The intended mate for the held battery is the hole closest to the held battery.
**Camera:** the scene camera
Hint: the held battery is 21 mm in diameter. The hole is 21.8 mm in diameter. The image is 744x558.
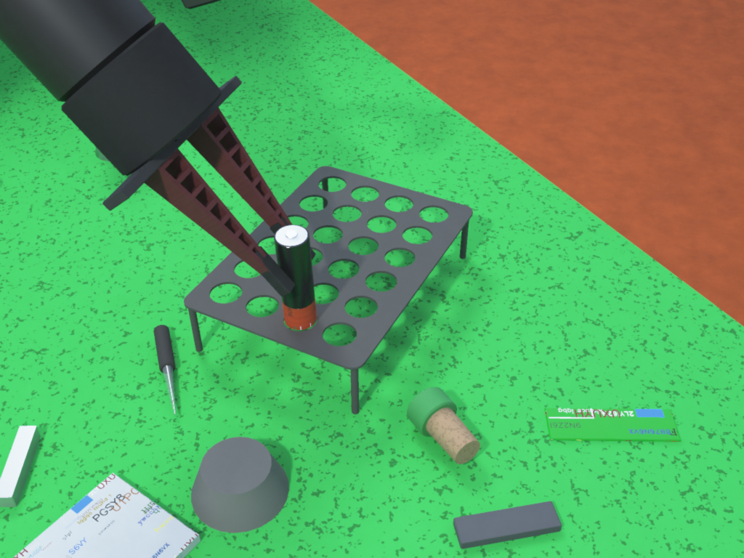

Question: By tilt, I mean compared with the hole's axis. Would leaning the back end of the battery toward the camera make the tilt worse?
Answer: Yes
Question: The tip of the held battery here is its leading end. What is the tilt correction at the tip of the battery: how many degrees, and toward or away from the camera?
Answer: 2° toward the camera
